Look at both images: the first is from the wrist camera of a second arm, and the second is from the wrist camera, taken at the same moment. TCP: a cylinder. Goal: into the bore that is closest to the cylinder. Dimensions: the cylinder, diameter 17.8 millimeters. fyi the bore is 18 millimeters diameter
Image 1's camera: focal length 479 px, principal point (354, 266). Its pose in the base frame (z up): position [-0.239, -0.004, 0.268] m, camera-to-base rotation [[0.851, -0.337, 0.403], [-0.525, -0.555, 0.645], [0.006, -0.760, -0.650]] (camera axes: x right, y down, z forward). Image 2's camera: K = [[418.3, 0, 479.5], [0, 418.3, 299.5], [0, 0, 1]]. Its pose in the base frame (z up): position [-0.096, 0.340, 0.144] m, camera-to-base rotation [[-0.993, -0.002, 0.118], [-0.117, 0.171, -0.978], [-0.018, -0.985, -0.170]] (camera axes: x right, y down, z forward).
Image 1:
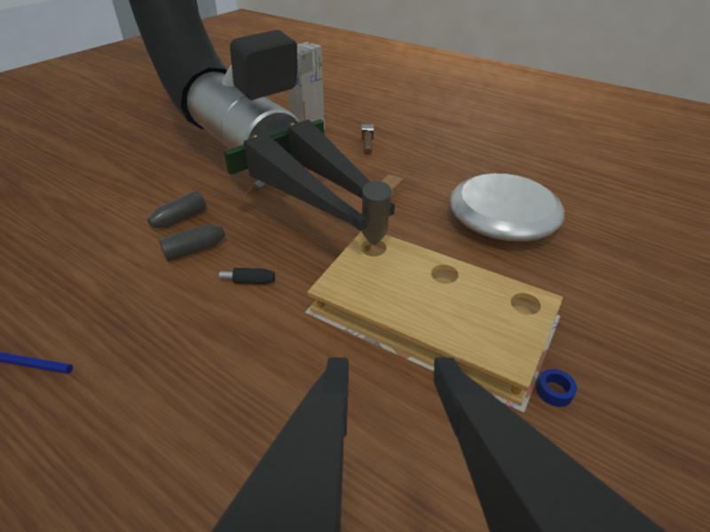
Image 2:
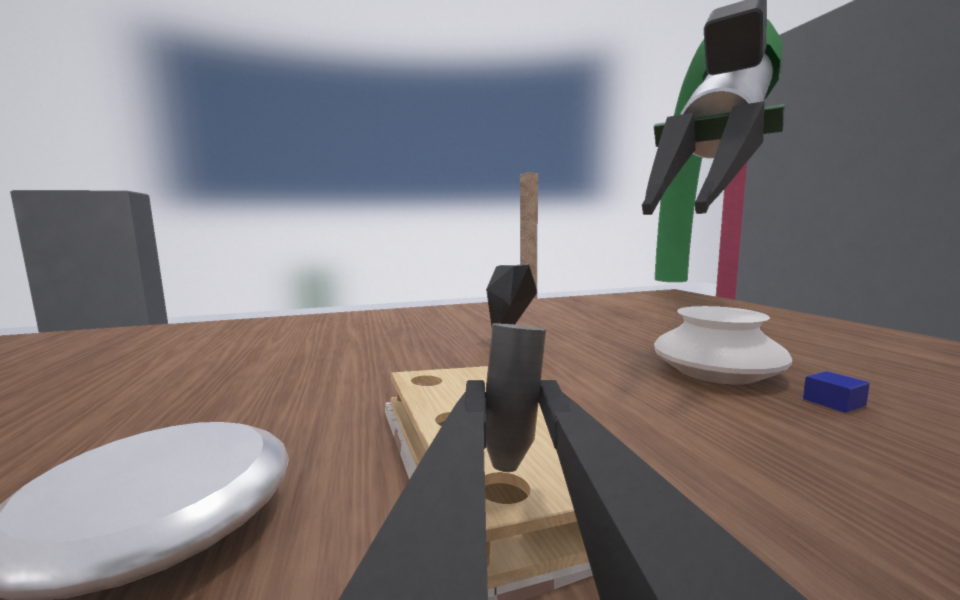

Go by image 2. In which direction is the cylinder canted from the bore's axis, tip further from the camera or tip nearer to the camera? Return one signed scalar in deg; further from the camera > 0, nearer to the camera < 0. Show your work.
If it were straight, the cylinder would be seen about 60° from end-on
It's seen about 68° from end-on
Its tail end leans 68 - 60 = 8° further from the camera, so its tip points nearer to the camera
Final answer: -8
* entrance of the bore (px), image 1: (373, 247)
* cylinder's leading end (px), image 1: (373, 240)
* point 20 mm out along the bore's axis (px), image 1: (373, 225)
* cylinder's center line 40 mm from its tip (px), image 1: (376, 198)
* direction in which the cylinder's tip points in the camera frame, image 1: [-0.01, 0.61, 0.79]
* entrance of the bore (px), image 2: (503, 487)
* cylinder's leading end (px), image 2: (504, 466)
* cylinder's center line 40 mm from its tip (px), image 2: (516, 346)
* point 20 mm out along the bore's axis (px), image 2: (507, 430)
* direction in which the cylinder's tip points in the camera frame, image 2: [-0.10, 0.99, 0.01]
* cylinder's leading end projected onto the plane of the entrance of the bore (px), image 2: (503, 487)
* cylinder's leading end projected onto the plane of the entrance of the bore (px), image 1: (373, 247)
